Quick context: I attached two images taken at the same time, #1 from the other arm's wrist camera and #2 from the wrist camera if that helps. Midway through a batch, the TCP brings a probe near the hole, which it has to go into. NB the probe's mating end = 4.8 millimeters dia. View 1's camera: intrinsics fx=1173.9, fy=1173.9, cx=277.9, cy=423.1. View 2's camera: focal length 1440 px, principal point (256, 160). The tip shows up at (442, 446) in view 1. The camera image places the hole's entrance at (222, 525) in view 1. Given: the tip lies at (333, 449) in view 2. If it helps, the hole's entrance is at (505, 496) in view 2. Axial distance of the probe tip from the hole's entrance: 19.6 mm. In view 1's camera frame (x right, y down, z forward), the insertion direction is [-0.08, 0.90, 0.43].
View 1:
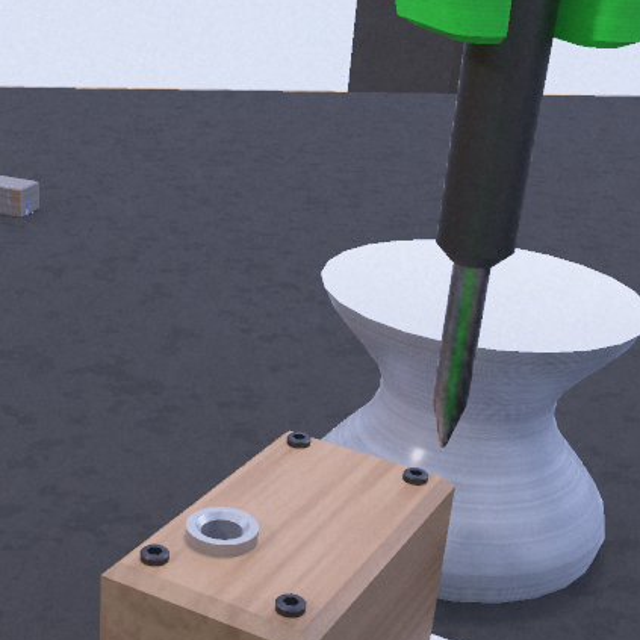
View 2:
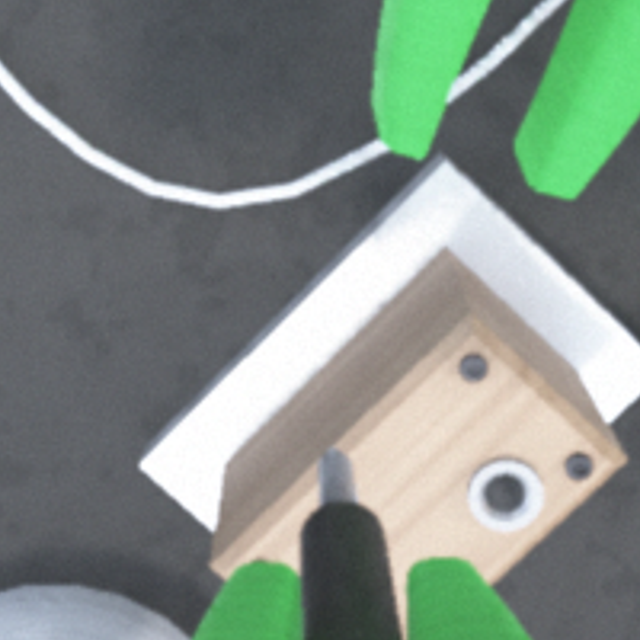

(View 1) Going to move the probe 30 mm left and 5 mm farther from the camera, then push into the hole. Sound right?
No. Swing the probe's back end 2.1° farther from the camera, pivoting on its tip. Then make that move, and push it straight in.
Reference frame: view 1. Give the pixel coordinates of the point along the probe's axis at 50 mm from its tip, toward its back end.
(502, 75)
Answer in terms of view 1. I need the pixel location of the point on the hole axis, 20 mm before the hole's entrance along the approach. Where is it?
(230, 404)
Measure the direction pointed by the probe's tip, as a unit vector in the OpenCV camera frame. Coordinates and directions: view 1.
[-0.08, 0.88, 0.47]
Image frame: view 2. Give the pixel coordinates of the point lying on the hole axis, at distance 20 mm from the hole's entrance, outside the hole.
(526, 559)
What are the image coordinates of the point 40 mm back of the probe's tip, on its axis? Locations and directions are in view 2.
(346, 585)
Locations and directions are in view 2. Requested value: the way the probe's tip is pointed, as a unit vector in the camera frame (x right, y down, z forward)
[0.02, -0.16, 0.99]
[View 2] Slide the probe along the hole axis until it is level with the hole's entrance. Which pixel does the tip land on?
(330, 396)
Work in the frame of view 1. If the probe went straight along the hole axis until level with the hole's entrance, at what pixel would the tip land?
(423, 567)
